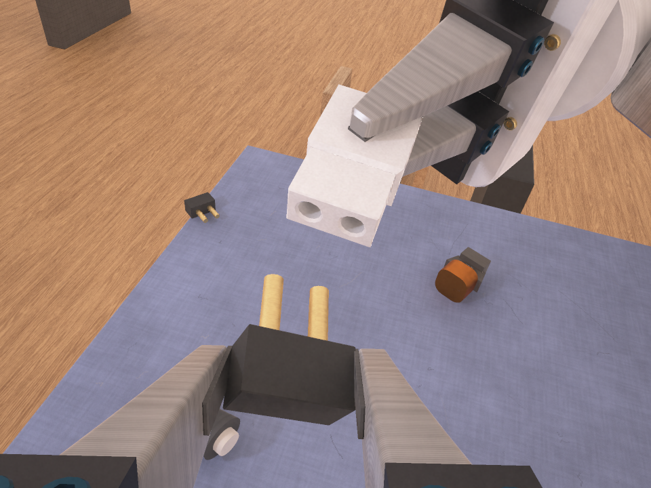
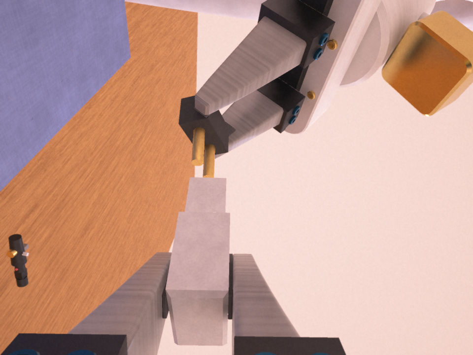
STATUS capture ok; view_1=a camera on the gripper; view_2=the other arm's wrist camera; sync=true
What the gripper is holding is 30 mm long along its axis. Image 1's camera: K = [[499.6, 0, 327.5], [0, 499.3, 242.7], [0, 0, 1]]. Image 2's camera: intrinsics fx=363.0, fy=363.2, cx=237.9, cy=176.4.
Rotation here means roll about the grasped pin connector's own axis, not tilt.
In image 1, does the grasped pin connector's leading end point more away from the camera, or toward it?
away
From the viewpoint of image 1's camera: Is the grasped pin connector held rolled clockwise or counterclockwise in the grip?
clockwise
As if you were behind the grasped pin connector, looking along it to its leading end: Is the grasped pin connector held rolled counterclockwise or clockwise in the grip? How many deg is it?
25° clockwise
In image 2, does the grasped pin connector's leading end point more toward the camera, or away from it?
toward
